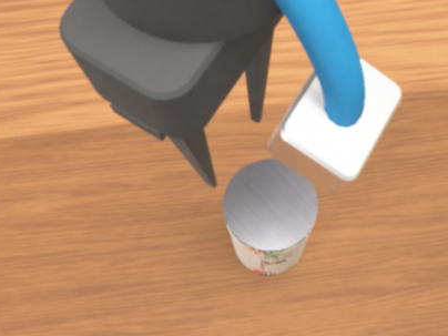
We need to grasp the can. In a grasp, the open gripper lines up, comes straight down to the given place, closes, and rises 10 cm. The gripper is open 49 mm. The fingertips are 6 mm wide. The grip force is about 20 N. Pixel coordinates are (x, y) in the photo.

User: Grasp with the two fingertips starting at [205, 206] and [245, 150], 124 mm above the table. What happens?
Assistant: The fingers miss it, and close on air.
